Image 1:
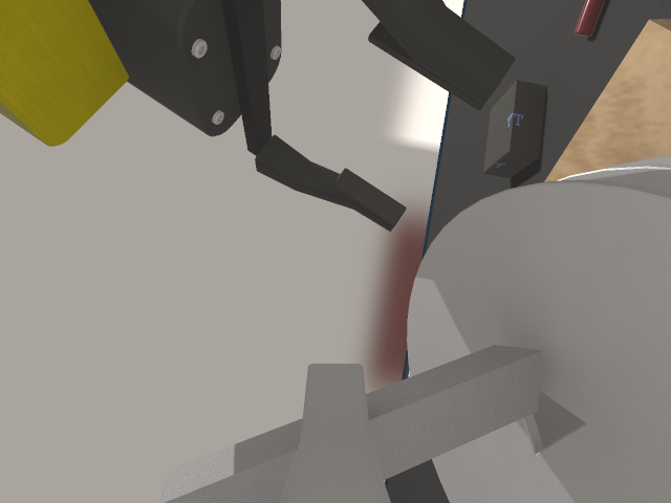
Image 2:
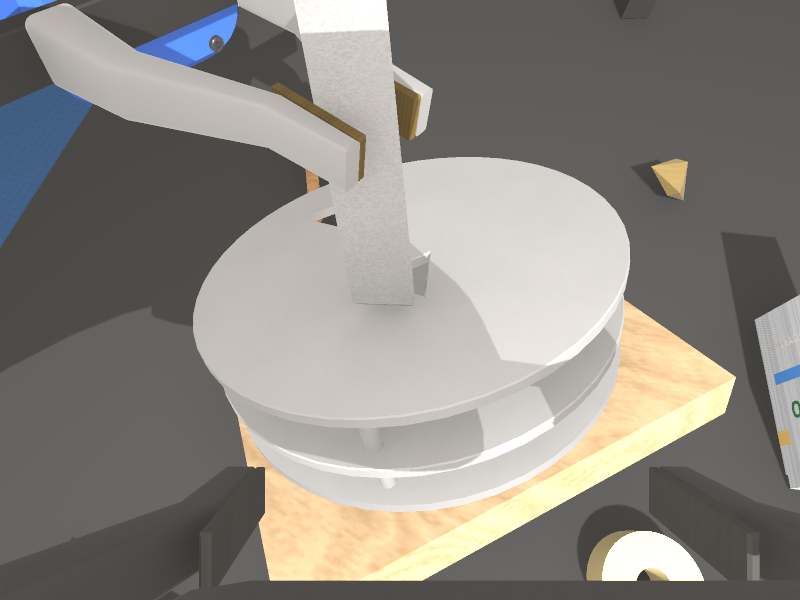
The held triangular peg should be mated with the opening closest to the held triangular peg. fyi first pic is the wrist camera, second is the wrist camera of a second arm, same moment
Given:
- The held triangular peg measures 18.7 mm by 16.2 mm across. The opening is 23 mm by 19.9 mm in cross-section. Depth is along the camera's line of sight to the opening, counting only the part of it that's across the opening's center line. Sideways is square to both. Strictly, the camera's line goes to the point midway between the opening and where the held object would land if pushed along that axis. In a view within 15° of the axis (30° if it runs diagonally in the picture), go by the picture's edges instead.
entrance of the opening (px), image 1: [539, 414]
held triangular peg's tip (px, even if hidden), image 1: [527, 367]
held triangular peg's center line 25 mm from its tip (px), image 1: [439, 402]
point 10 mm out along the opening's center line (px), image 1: [509, 429]
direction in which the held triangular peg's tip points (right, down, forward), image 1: [0.93, -0.26, 0.27]
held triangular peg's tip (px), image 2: [387, 295]
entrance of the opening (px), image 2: [406, 274]
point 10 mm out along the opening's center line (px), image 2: [400, 248]
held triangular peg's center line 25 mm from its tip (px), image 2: [377, 221]
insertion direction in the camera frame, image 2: [0.19, 0.77, 0.61]
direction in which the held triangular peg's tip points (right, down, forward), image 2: [0.09, 0.79, 0.61]
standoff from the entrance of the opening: 2.2 mm
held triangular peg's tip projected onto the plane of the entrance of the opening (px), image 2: [388, 301]
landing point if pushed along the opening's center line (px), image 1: [533, 364]
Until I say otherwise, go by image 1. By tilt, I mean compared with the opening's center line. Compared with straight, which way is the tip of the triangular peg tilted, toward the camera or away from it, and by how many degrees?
Toward the camera, 6°
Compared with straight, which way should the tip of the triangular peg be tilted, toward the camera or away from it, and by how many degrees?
Away from the camera, 6°
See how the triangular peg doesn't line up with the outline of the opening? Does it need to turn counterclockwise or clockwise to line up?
clockwise
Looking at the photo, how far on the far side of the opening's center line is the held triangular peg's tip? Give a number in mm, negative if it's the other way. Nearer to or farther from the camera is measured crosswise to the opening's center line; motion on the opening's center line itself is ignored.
-8.3
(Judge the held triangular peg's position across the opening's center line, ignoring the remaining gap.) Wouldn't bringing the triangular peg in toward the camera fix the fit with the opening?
No
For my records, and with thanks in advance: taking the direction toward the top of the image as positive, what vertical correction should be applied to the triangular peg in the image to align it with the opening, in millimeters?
-10.9 mm
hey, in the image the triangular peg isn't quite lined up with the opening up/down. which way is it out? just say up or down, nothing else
up
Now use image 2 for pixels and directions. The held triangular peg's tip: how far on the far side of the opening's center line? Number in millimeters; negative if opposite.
-11.6
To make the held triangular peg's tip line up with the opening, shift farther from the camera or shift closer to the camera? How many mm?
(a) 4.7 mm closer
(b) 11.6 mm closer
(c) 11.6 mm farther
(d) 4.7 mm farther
c
